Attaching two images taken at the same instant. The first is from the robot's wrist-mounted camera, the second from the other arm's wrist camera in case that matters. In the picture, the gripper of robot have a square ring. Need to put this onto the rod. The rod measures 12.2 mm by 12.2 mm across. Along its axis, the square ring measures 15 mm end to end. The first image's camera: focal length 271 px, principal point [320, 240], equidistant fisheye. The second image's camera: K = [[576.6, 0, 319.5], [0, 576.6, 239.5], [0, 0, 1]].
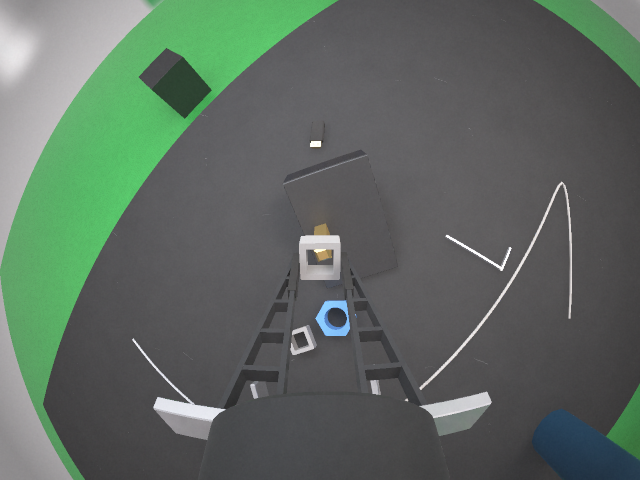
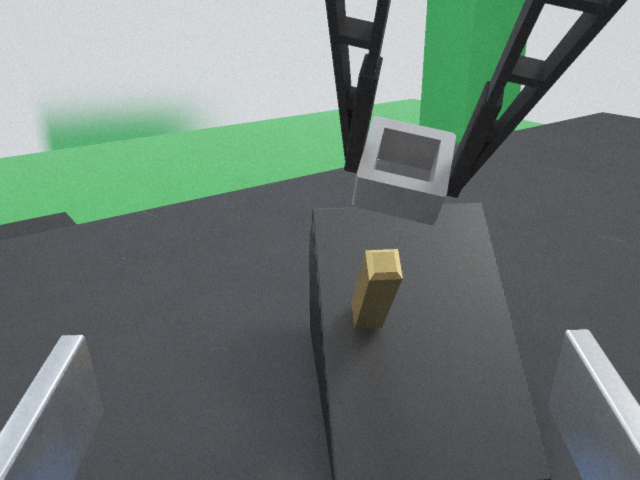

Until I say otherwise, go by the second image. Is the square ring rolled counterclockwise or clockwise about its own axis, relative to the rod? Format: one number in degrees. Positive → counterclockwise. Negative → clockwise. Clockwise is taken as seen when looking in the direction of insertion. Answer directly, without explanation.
-19

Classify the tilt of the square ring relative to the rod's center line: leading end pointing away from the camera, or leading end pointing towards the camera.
Towards

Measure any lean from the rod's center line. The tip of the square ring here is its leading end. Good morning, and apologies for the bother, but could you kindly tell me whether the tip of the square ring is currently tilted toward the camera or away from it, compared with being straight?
Toward

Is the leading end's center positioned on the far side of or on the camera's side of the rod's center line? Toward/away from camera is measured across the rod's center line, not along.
Far side

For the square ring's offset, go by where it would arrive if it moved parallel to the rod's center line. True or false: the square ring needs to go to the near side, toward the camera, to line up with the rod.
True
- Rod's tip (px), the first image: [322, 255]
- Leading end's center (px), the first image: [320, 253]
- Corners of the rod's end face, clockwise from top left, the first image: [316, 252], [325, 249], [329, 257], [319, 260]
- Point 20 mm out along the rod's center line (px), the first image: [323, 267]
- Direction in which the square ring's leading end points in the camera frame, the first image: [0.01, -0.36, 0.93]
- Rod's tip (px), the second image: [384, 262]
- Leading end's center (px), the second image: [399, 184]
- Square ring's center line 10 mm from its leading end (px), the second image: [405, 164]
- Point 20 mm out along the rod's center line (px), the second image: [393, 234]
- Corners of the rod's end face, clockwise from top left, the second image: [372, 252], [394, 251], [397, 271], [374, 272]
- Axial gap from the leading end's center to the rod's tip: 25.8 mm
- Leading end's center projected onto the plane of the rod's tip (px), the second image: [387, 224]
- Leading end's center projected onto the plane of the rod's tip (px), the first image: [320, 238]

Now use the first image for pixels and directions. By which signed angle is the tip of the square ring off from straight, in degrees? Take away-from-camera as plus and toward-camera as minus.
+5°
